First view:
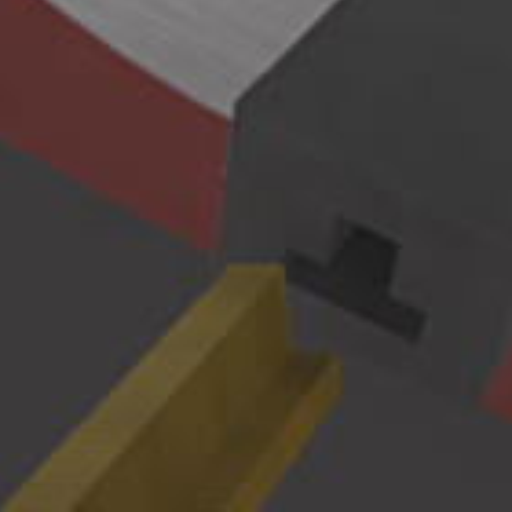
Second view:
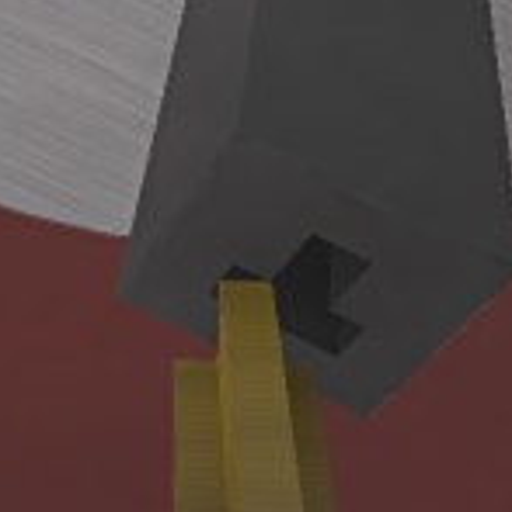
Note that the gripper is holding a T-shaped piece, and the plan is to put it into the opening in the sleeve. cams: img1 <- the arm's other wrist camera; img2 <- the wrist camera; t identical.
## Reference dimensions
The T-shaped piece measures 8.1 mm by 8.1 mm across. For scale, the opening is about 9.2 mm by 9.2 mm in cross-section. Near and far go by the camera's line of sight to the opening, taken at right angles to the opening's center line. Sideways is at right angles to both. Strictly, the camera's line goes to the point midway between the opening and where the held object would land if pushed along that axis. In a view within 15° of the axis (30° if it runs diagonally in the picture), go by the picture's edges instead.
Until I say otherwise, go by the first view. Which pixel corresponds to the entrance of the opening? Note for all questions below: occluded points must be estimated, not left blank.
[358, 271]

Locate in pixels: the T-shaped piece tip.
[266, 325]

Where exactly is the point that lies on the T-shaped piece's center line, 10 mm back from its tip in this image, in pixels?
[129, 489]

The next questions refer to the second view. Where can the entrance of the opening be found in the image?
[306, 288]

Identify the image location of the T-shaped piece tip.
[243, 339]

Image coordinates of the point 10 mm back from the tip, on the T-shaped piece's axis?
[258, 494]

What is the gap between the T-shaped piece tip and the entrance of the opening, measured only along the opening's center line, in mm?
3.4 mm

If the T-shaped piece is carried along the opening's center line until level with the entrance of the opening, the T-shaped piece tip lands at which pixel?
[249, 286]

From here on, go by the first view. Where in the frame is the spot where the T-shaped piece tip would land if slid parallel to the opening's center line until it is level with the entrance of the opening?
[311, 270]

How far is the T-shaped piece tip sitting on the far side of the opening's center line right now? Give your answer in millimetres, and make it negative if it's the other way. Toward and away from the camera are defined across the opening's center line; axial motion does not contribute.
2.8

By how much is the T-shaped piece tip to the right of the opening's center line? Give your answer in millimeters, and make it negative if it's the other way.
-2.2

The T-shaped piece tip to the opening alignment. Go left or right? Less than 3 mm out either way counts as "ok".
ok

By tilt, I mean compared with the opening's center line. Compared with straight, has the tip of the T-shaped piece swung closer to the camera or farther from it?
farther

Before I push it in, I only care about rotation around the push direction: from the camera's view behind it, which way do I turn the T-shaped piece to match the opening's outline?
Clockwise

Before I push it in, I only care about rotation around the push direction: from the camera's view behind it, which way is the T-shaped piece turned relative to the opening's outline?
Counterclockwise
